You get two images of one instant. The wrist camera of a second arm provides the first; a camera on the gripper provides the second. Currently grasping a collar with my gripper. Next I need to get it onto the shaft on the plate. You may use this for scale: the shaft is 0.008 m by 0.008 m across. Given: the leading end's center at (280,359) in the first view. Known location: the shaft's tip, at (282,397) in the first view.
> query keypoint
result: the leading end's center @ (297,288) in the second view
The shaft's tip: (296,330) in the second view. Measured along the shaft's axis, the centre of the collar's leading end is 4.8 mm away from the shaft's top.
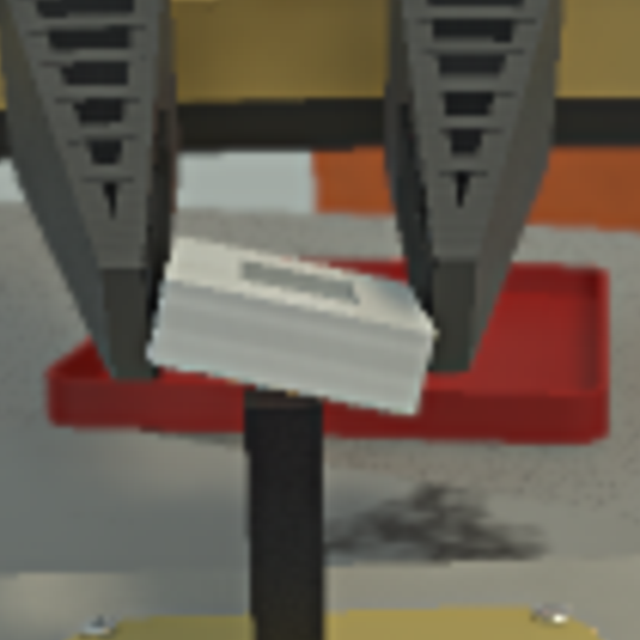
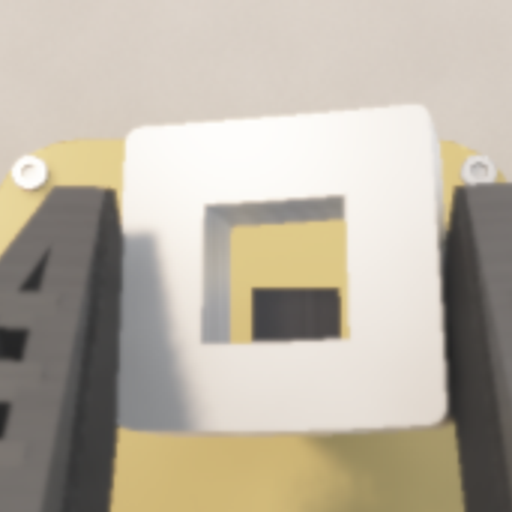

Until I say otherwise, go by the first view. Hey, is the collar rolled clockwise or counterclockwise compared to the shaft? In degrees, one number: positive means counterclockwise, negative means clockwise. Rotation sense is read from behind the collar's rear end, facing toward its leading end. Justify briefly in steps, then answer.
Across its leading end, its midline runs from (156,334) to (404,385)
Matched to the shaft, that would run from (156,334) to (404,385)
So it's rolled about 0°
Answer: 0
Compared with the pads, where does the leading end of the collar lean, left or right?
Left
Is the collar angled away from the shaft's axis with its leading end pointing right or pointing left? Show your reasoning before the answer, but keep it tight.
Leading end at (280,359)
10 mm back along its center line: (301,264)
If it were straight, that would be at (278,262)
The difference has a component of 23.2 px right
At about 10.01 px/mm, that's 23.2 / 10.01 = 2.3 mm
Its rear end leans asin(2.3 / 10) = 13° that way, so its leading end points left
Answer: Left
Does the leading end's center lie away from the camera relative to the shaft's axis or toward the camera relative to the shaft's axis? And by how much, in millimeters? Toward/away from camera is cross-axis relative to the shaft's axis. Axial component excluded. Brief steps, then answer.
Leading end at (280,359), shaft at (282,397)
Gap along the axis ≈ 4.8 mm
Pushed straight on, it lands at (282,404)
Its miss has a component of 7.7 px toward the camera
Scale that way ≈ 2.59 px/mm
Offset = 7.7 / 2.59 = 3.0 mm
Answer: Toward, 3.0 mm
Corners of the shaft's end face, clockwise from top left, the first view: (244,388), (319,386), (322,406), (243,408)
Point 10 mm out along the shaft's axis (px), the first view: (280,303)
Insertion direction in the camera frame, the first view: [0.01, 0.94, 0.33]
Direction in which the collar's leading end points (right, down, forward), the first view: [-0.22, 0.93, 0.30]
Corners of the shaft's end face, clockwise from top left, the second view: (251,287), (340,287), (342,372), (251,373)
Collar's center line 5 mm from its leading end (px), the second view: (283,277)
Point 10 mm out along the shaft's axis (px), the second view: (297,311)
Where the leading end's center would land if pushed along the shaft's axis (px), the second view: (296,298)
